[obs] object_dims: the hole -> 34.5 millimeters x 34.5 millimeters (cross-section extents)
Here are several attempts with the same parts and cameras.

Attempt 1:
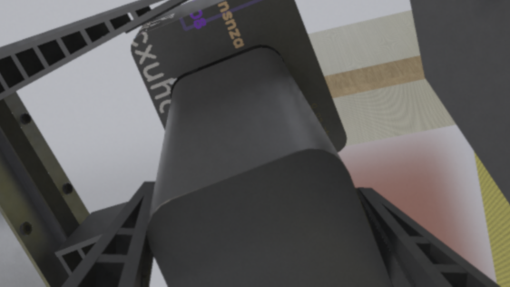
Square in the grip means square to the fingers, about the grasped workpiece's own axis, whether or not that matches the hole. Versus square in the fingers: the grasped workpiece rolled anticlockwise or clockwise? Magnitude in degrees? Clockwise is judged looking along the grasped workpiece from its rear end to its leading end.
24° anticlockwise
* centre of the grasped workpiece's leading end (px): (241, 115)
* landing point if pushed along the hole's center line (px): (240, 113)

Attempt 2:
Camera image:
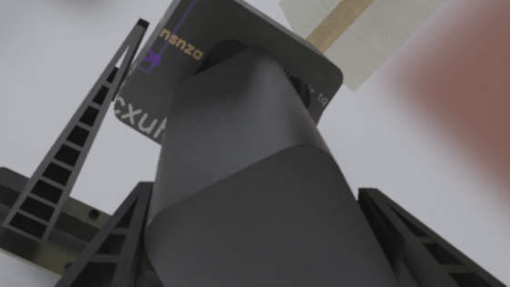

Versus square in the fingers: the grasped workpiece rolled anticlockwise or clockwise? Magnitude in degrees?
29° anticlockwise
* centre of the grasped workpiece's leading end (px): (241, 115)
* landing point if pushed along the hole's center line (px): (238, 108)

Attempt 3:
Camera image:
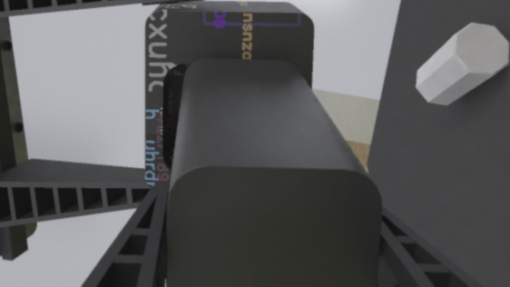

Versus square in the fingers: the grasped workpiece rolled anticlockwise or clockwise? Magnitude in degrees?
0°
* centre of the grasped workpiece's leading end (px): (241, 115)
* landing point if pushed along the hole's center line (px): (240, 112)

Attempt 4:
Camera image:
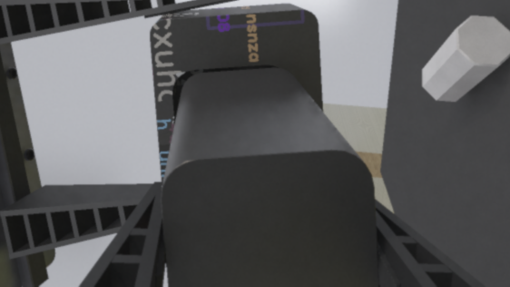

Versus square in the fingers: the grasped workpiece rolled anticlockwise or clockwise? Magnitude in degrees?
6° anticlockwise
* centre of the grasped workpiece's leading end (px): (242, 127)
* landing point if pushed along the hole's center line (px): (241, 125)

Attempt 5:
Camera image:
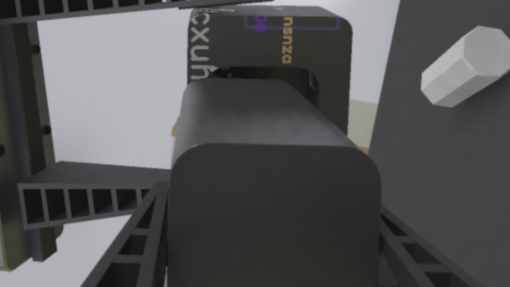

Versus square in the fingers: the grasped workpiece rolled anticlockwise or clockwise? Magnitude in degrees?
0°
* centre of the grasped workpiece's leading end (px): (239, 136)
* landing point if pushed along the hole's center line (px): (237, 128)

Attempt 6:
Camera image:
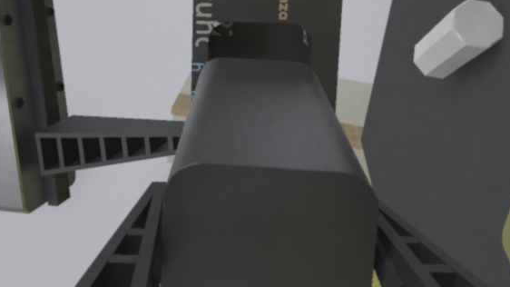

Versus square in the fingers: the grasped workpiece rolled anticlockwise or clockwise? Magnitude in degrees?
1° clockwise
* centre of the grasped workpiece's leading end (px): (256, 116)
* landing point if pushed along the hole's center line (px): (248, 89)

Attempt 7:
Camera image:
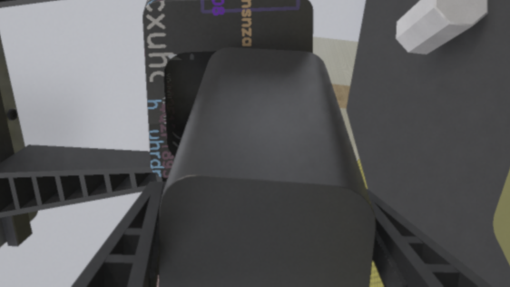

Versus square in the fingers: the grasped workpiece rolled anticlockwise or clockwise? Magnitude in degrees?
0°
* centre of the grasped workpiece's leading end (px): (264, 105)
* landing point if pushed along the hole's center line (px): (262, 99)

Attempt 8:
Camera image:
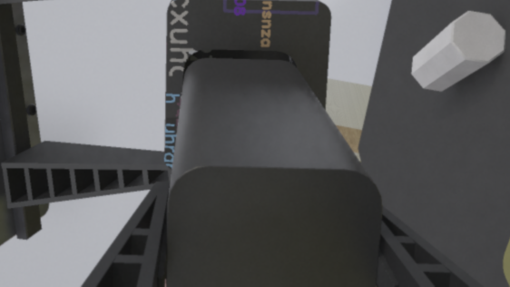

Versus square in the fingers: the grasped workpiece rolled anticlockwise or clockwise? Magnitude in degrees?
0°
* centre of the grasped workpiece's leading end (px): (241, 115)
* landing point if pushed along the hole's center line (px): (239, 105)
